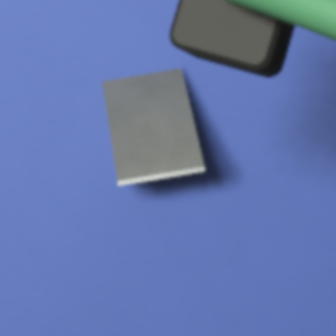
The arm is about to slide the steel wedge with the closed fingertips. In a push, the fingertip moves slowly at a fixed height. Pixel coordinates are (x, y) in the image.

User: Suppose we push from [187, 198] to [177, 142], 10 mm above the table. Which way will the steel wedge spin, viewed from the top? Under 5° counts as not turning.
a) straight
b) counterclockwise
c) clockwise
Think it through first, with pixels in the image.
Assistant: In the image, it goes mostly up.
The center of mass is at [152, 137].
The push's line passes right of the center of mass.
Pushing up, right of the center of mass, turns it counterclockwise.
Answer: b
